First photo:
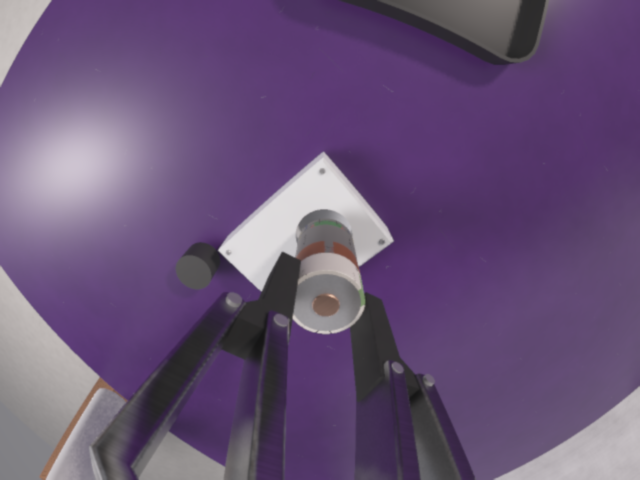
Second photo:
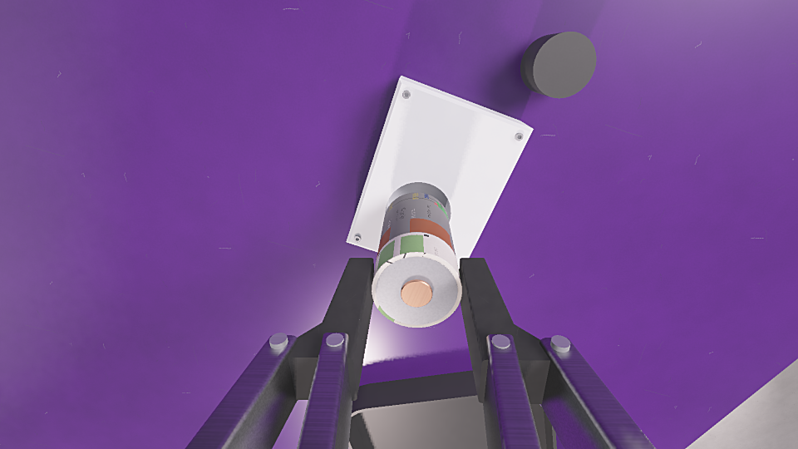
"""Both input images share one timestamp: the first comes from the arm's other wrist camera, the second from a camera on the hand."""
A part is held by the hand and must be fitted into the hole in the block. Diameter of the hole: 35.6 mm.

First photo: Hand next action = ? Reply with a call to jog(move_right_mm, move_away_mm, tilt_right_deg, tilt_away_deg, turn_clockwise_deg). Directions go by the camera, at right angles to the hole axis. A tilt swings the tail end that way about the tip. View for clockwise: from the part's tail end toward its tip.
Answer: jog(-1.1, -0.5, 0, 0, 0)
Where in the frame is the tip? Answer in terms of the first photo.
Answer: [325, 244]
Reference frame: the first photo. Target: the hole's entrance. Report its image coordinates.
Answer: [323, 236]
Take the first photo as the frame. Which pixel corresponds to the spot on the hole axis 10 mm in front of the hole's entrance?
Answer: [323, 242]
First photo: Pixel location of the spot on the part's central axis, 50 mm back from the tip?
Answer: [325, 290]
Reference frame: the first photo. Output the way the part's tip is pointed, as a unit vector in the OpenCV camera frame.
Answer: [0.04, -0.42, 0.91]
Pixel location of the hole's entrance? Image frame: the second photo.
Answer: [418, 213]
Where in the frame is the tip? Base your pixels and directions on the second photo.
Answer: [416, 222]
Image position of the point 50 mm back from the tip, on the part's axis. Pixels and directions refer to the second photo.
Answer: [416, 275]
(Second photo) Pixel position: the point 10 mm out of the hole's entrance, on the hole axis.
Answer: [418, 221]
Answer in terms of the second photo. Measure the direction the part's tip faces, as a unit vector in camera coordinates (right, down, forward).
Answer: [0.04, -0.42, 0.91]
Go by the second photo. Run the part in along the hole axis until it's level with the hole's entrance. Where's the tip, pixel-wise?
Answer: [415, 213]
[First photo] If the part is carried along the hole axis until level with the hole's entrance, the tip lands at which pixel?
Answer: [325, 236]
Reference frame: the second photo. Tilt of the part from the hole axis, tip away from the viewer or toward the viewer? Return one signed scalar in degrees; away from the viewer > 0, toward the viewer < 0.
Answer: 0
